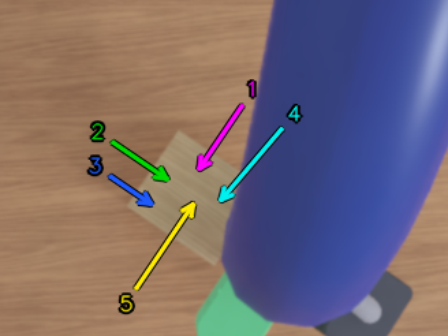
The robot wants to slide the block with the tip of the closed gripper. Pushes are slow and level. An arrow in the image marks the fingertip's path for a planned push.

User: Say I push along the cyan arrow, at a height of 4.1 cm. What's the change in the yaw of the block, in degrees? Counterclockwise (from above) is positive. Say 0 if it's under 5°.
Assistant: -14
